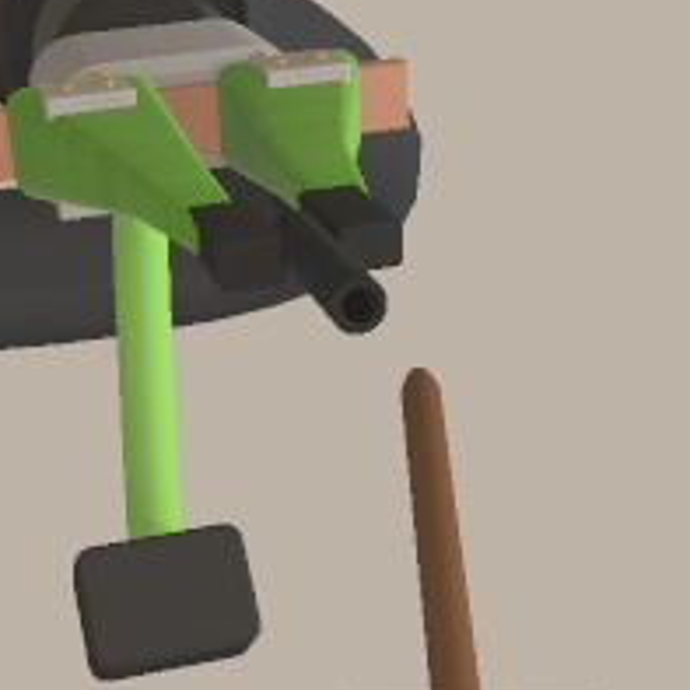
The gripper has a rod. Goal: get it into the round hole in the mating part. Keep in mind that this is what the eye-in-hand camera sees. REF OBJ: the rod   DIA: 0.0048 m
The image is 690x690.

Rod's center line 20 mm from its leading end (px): x=431, y=485
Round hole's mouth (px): x=359, y=306
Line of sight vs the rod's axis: 37°

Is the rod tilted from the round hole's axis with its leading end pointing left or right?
Right
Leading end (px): x=418, y=376
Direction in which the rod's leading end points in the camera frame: [0.01, -0.66, 0.75]

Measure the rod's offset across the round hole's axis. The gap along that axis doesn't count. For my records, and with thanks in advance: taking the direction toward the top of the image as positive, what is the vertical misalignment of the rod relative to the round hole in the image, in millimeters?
-1.3 mm

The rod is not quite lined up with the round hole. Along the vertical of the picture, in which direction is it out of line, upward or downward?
Downward

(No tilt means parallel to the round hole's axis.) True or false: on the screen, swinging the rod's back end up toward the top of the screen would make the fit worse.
False
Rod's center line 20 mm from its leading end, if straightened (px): x=479, y=443
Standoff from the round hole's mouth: 22.7 mm
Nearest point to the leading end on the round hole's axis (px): x=415, y=366
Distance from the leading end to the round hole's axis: 1.4 mm
